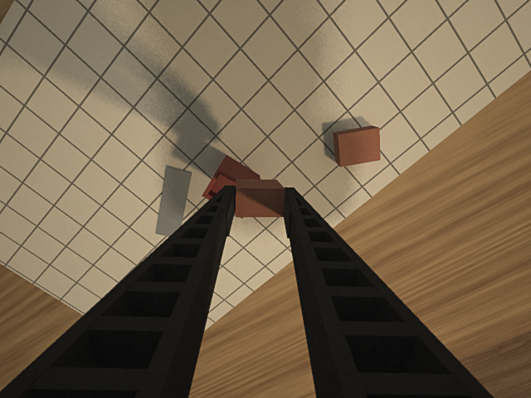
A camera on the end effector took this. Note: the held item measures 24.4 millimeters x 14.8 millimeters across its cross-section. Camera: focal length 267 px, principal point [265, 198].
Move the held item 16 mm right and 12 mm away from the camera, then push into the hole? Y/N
No. That move goes the wrong way. Tilt the held item's rear end 2.8° left and 9.3° away from the camera, pivoting on its leading end. Roll it 30.5° clockwise, as seen from its rear end. Move the held item 16 mm left and 12 mm away from the camera. Then guide it straight in.
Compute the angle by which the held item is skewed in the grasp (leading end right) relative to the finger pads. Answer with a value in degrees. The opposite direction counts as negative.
-4.4
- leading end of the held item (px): [256, 191]
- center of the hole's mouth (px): [230, 194]
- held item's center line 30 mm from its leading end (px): [260, 202]
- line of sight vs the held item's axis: 11.7°
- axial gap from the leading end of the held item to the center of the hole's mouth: 16 mm
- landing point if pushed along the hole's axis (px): [257, 183]
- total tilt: 9.7°
